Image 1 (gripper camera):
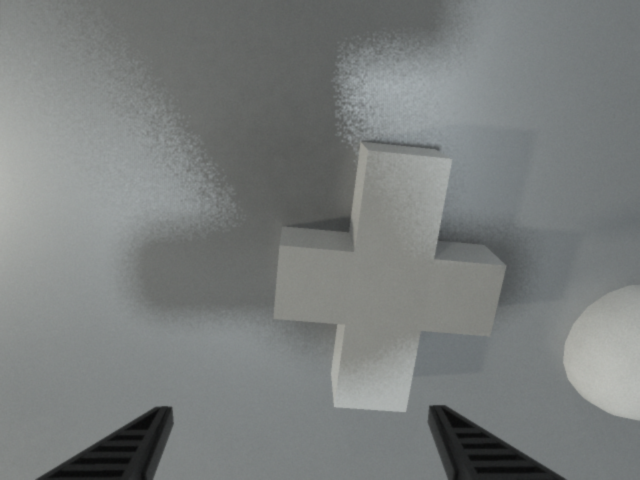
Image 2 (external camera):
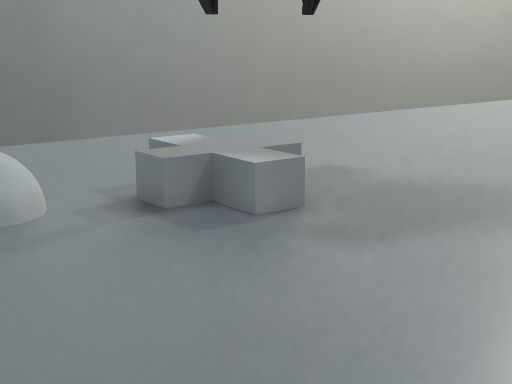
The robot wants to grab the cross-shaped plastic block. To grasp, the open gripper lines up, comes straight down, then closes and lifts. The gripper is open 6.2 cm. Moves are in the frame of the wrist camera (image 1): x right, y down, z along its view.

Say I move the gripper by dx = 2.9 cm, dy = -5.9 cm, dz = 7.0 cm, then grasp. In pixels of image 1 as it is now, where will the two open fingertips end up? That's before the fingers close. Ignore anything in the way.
(303, 194) and (465, 196)

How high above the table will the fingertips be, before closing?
0.5 cm

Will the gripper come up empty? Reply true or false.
false
